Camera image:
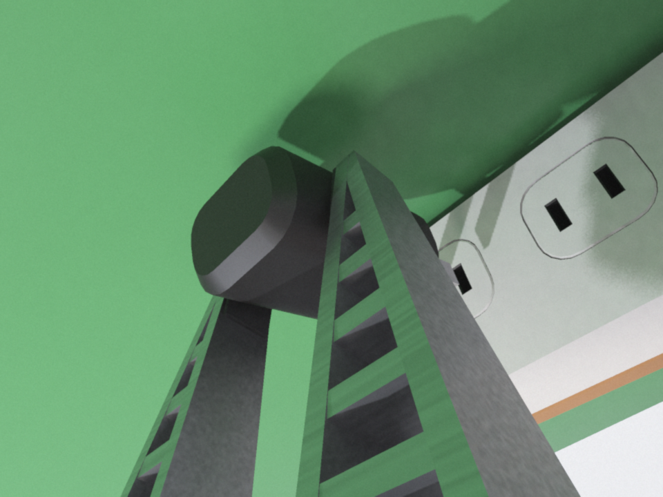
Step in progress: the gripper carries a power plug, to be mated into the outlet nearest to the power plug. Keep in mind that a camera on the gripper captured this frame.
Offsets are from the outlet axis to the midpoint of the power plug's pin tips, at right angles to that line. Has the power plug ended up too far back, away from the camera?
No
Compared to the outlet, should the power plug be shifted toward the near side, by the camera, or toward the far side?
Toward the far side, 1.9 mm.
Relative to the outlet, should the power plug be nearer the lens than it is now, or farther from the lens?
Farther
